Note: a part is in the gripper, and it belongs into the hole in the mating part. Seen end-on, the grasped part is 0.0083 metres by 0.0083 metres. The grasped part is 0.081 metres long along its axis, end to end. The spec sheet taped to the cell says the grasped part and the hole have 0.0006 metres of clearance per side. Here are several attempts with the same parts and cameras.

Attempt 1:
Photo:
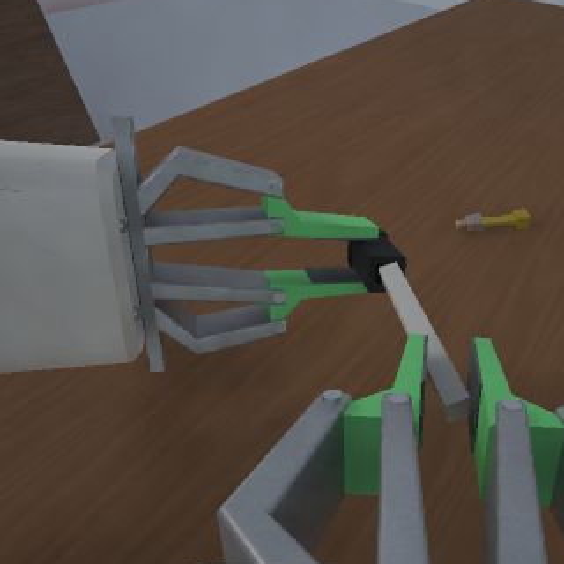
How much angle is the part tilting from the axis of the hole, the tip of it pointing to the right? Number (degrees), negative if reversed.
-1
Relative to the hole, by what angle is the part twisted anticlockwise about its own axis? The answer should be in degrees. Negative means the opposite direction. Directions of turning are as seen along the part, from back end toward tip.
22
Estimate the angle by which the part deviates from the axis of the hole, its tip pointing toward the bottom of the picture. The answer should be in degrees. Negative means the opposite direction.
-12
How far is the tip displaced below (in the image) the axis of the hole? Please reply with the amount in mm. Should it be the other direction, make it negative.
-2.7
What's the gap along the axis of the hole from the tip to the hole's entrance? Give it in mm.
5.2 mm

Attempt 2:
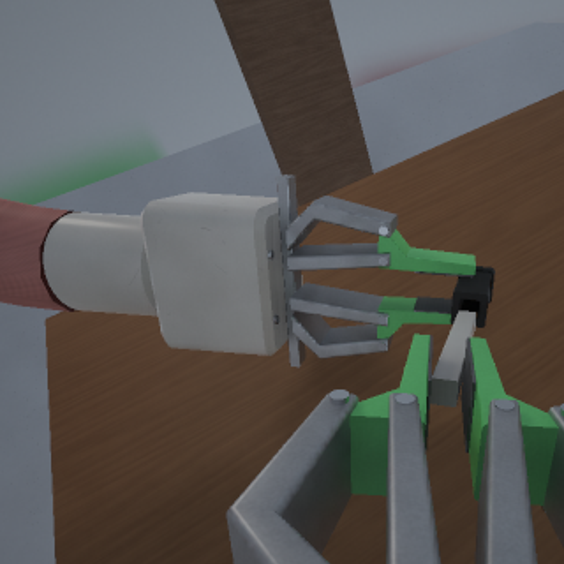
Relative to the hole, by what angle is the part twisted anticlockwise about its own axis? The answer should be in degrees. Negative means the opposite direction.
0
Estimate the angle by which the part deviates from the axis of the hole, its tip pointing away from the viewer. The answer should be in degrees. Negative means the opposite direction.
5
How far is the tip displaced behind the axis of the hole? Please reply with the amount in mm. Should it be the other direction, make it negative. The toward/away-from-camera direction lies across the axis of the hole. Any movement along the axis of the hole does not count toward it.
2.0
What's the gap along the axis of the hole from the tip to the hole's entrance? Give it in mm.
8.6 mm

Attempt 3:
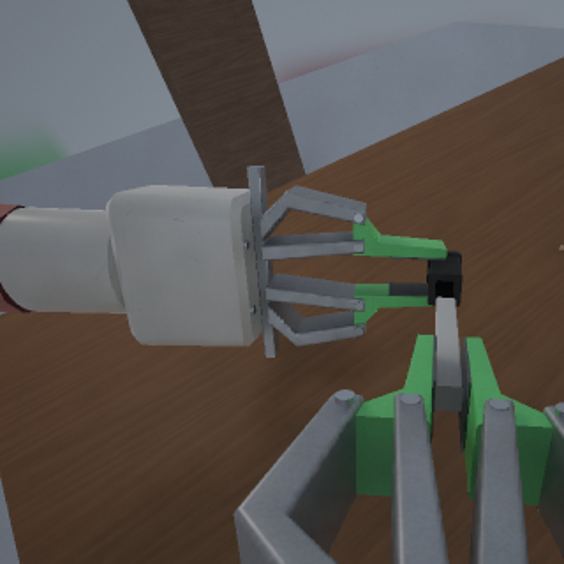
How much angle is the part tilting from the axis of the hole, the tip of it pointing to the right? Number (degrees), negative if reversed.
0
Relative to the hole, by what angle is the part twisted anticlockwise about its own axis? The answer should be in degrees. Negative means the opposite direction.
0
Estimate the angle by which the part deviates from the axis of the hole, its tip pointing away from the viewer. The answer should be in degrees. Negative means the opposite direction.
0
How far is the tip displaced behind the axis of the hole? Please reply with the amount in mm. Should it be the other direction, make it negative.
0.0
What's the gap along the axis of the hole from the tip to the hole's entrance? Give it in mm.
Can't tell exactly from this far: about 4 to 28 mm. A closer look would help.

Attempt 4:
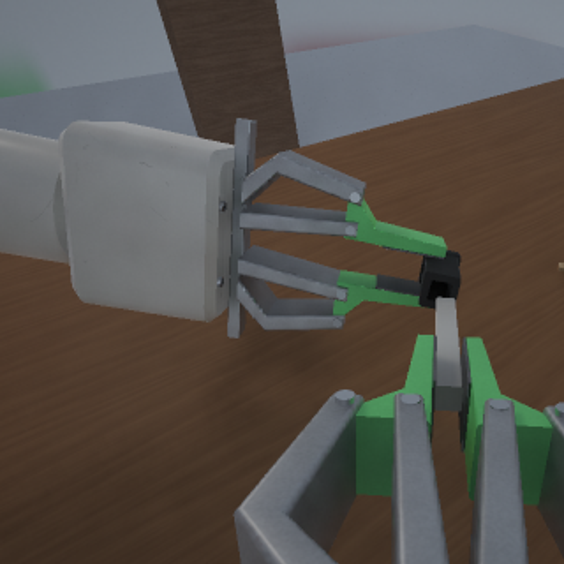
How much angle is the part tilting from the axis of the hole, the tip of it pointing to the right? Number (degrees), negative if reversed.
0
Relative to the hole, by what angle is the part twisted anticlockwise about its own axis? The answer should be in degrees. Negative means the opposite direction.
9
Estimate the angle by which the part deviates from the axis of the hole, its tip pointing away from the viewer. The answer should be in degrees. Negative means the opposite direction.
0
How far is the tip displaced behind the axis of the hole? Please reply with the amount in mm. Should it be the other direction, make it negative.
6.4
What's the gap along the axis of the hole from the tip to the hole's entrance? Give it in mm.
Can't tell exactly from this far: about 0 to 5 mm. A closer look would help.

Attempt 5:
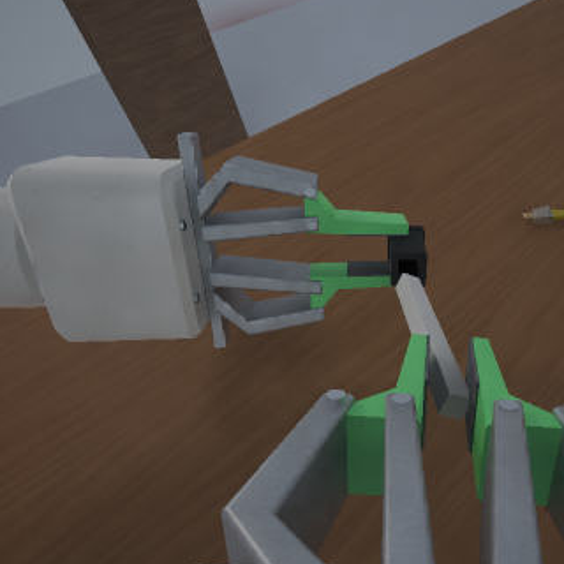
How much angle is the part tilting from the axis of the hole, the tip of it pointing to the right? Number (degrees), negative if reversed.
-8
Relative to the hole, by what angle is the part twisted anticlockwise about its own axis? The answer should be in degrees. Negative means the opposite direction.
-23
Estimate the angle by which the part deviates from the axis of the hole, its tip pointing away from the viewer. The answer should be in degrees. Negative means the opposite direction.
-7
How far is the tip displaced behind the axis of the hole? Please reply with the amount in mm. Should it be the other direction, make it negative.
1.0
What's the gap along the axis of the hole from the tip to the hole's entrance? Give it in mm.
14.7 mm

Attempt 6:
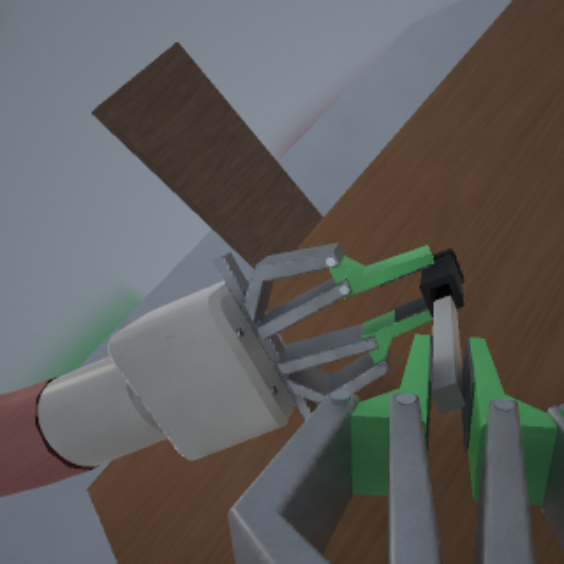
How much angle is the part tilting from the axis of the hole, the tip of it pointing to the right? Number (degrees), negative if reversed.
0
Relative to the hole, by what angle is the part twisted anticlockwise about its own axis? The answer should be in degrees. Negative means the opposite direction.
1
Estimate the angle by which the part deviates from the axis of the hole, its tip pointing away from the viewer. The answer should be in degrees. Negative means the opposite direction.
0
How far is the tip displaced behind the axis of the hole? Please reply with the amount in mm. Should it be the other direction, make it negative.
3.5
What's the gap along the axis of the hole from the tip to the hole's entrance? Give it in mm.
Can't tell exactly from this far: about 0 to 9 mm. A closer look would help.

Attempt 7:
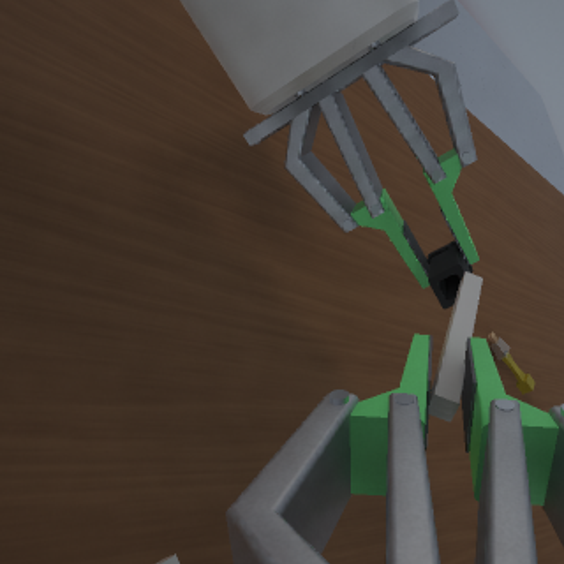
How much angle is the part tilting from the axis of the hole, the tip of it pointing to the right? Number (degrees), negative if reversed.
11
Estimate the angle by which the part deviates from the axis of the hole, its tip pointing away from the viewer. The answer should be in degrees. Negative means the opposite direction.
-10
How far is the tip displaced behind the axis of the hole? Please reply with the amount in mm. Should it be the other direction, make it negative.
-3.2
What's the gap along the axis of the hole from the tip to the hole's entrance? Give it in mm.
Can't tell exactly from this far: about 0 to 11 mm. A closer look would help.

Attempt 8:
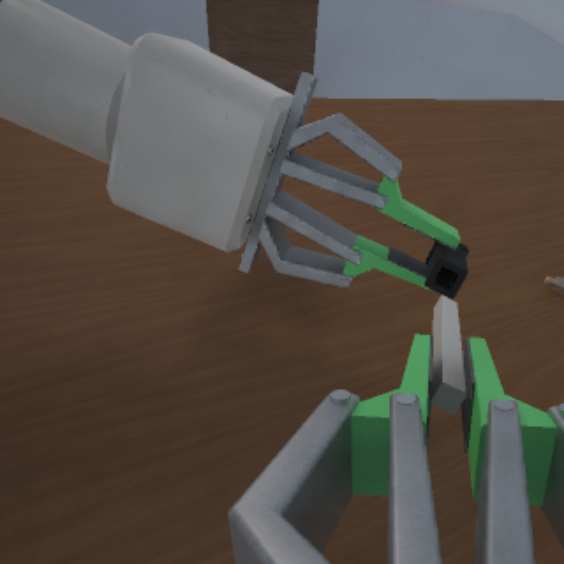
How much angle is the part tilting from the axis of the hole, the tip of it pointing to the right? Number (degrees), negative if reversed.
-1
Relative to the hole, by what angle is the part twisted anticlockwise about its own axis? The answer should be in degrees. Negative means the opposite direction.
-2
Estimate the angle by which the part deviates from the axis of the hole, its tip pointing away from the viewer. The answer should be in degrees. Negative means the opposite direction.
2
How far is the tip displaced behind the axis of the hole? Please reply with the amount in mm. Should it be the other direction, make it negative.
4.8
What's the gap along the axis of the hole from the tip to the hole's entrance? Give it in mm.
Can't tell exactly from this far: about 5 to 29 mm. A closer look would help.
